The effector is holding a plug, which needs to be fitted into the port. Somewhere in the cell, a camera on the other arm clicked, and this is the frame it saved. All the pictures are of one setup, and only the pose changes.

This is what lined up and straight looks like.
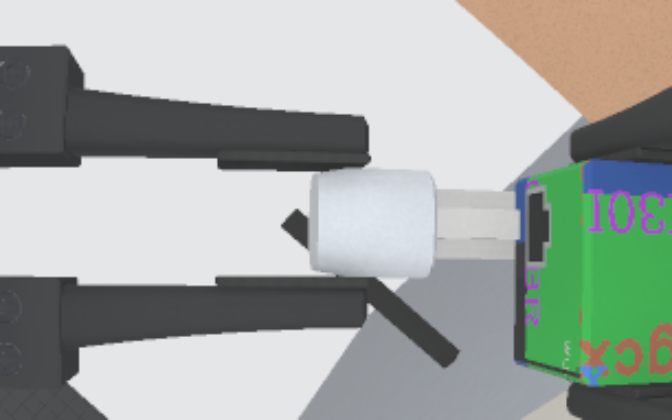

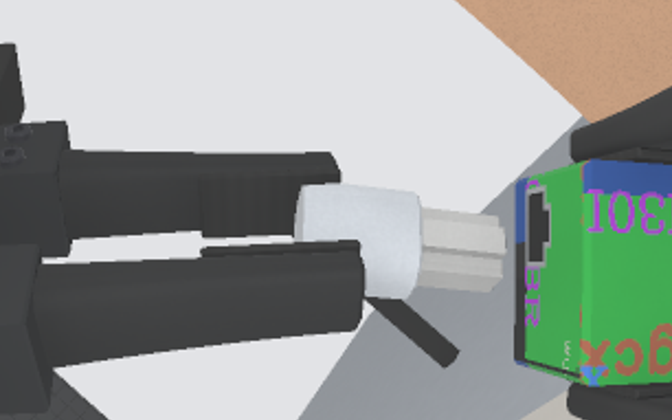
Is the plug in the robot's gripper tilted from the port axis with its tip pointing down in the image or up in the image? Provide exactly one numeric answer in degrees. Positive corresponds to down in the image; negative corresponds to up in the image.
+5
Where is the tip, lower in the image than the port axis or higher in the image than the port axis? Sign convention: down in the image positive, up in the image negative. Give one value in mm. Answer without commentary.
+5.0
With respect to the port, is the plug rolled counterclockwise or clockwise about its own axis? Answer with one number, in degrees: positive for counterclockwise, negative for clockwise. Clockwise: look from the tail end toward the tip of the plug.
+24
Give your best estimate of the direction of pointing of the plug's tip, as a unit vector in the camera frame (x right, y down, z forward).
[0.98, 0.09, 0.18]

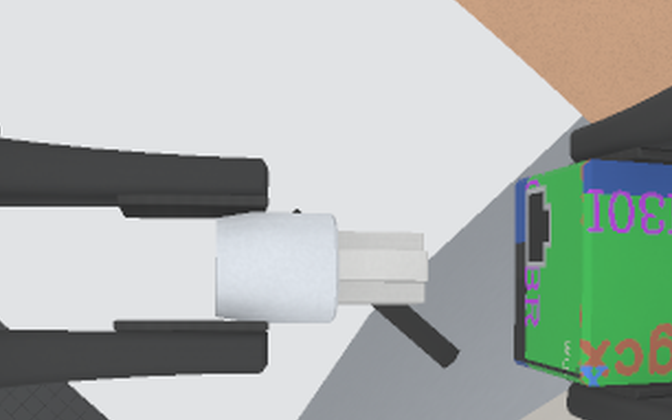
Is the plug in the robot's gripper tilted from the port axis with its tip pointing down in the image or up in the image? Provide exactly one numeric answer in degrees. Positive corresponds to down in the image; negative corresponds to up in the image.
0
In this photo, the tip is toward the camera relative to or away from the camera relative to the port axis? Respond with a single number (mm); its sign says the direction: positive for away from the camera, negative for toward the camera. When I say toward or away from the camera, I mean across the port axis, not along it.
+0.3
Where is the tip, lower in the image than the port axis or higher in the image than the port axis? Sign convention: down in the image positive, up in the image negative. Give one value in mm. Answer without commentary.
+7.7
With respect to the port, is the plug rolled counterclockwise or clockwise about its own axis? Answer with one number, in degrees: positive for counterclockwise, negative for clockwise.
+6
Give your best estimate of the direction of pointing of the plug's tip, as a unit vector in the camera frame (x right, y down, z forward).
[0.99, 0.01, 0.17]

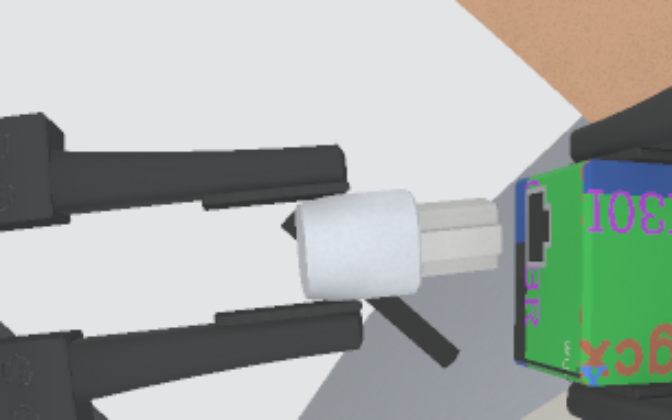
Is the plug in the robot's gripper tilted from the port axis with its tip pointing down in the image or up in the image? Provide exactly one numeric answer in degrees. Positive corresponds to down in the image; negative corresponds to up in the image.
-7
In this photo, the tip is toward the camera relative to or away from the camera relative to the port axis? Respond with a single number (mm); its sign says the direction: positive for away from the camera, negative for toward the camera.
+4.5
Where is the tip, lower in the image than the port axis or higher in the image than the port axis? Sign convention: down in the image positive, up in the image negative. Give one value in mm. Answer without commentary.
+1.2
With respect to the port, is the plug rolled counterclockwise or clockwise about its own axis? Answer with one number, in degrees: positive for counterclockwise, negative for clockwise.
-15
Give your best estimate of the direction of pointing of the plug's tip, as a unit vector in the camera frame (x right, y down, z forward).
[0.98, -0.11, 0.17]

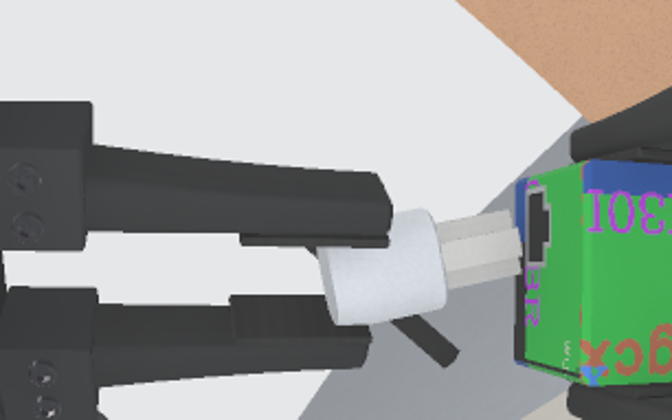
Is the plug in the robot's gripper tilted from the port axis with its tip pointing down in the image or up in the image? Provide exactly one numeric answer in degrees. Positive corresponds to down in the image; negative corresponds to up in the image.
-12
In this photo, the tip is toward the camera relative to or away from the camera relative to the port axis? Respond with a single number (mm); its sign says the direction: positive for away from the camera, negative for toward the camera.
+5.9
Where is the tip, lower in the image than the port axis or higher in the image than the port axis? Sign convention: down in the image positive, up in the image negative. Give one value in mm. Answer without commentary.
+2.7
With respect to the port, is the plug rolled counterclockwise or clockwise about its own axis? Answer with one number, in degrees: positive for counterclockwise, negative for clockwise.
-1
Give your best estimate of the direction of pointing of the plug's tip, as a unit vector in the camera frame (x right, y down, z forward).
[0.97, -0.20, 0.17]

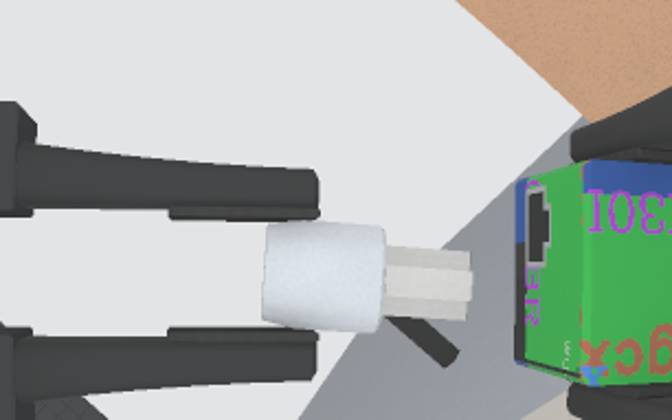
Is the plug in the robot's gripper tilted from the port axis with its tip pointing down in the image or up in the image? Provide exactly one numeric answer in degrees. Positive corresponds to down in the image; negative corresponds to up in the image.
+3
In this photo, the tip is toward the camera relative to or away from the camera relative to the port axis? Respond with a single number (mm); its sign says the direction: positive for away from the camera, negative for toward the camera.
+0.4
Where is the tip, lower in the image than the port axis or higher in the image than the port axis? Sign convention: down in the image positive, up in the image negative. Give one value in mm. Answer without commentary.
+10.4
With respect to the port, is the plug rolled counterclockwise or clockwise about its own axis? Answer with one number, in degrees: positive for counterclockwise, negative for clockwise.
0
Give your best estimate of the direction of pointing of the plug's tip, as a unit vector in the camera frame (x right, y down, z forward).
[0.99, 0.07, 0.12]

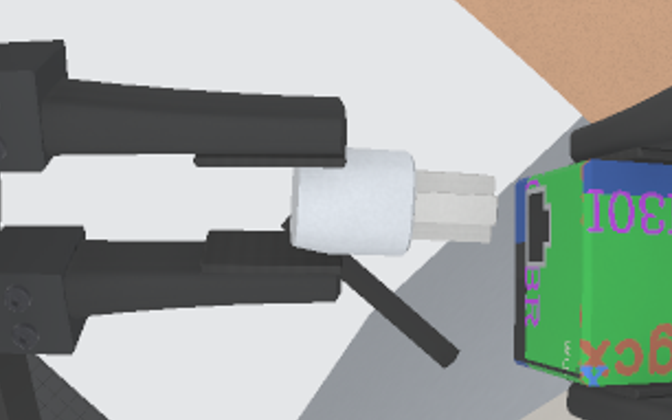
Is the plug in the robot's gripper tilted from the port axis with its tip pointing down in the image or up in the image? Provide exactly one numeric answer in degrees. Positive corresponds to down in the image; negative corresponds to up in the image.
+1
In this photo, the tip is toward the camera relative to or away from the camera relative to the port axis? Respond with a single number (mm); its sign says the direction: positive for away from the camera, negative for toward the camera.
+3.8
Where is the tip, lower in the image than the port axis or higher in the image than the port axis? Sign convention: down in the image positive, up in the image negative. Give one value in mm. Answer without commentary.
-3.1
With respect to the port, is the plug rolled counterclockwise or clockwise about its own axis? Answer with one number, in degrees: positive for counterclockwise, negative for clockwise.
-9
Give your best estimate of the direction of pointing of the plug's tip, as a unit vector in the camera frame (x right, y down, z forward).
[0.99, 0.03, 0.17]

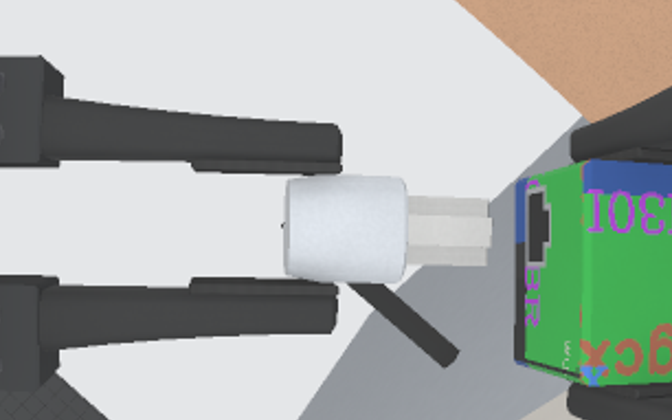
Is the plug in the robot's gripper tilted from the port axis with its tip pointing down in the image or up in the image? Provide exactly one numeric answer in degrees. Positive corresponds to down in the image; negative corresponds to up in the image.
0
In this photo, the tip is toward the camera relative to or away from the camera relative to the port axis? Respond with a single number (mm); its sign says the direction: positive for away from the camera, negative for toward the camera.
+2.2
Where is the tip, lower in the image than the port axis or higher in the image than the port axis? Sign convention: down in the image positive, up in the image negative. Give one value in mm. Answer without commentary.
+1.2
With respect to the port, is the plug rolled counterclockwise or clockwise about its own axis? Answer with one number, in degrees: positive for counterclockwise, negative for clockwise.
-2
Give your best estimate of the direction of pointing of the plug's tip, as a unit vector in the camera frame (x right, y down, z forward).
[0.99, 0.02, 0.16]
